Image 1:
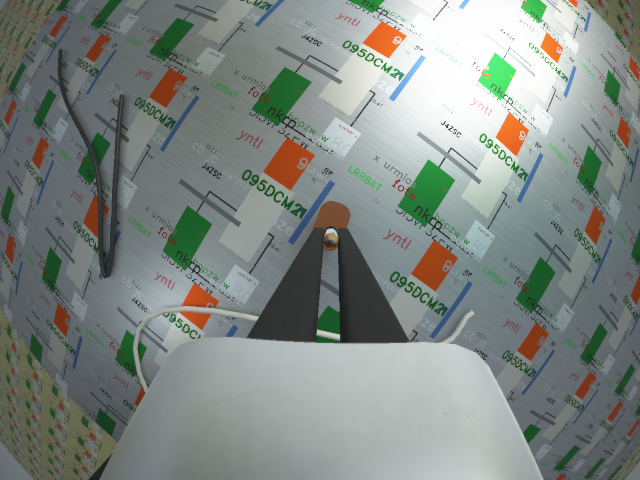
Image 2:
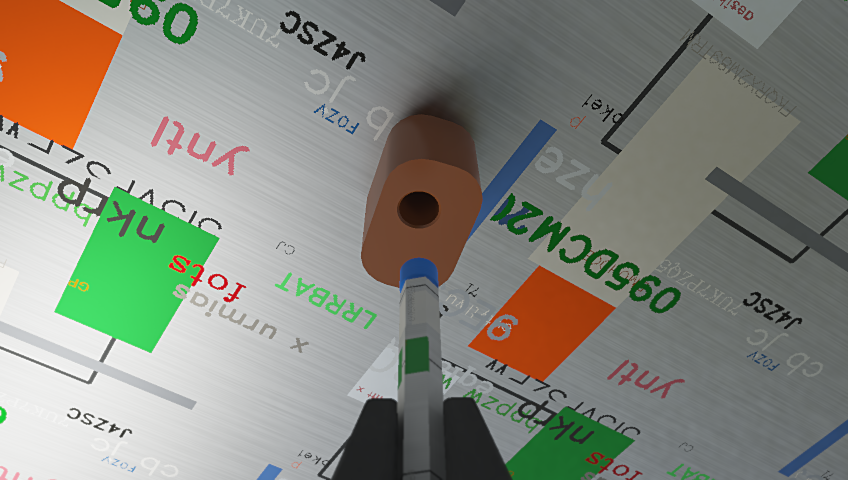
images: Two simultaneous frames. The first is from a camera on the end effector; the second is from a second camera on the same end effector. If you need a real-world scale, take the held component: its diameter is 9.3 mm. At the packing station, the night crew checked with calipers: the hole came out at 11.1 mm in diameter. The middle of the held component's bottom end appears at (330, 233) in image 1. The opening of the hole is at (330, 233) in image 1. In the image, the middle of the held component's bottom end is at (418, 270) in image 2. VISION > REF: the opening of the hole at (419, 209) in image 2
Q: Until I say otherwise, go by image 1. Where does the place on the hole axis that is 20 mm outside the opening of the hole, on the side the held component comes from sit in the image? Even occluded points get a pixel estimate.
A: (330, 234)
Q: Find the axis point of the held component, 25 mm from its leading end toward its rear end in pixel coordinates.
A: (330, 235)
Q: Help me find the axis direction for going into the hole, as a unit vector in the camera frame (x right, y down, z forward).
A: [0.01, -0.06, 1.00]
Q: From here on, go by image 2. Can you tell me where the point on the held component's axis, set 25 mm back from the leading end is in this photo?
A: (419, 337)
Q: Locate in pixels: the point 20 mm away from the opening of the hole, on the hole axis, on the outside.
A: (419, 250)
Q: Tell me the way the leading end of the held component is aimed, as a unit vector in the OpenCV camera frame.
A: [-0.01, -0.55, 0.84]
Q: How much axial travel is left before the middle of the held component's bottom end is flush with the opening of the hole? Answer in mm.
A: 28.0 mm
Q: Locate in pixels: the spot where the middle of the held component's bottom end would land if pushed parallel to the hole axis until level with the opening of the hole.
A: (418, 212)
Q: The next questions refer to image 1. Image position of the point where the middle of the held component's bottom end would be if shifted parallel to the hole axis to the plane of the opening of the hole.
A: (330, 232)
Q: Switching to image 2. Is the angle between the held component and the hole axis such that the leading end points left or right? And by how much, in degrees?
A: 0 degrees
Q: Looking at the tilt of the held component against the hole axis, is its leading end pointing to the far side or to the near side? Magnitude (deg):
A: 0 degrees
